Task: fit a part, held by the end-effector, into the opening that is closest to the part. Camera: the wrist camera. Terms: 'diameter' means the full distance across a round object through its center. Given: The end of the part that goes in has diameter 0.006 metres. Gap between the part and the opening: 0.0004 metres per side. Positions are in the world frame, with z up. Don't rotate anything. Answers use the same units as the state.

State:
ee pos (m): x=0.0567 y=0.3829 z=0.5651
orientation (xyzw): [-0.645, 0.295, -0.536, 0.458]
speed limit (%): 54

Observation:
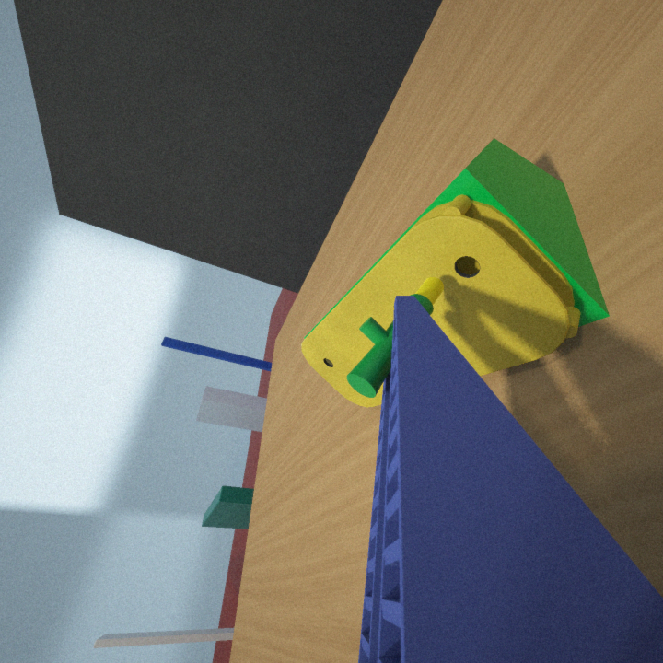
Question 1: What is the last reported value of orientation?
[-0.645, 0.295, -0.536, 0.458]
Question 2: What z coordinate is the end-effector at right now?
0.5651
